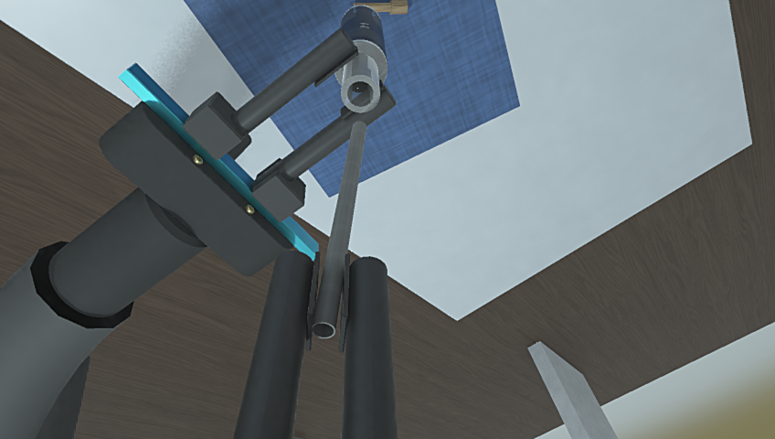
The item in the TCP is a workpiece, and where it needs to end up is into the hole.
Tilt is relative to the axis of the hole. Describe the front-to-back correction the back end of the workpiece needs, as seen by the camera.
Leaning toward the camera
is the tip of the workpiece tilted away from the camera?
no
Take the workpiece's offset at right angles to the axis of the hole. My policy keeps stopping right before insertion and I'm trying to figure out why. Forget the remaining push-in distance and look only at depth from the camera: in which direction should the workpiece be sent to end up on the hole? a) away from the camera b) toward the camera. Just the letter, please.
b
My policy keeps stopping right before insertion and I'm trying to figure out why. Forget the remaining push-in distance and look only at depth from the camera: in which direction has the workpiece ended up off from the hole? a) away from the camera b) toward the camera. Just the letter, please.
a
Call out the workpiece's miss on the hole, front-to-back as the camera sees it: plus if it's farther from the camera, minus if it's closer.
+14 mm
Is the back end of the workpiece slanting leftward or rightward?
It slants leftward.
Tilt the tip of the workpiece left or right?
Left
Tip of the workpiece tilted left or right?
Right
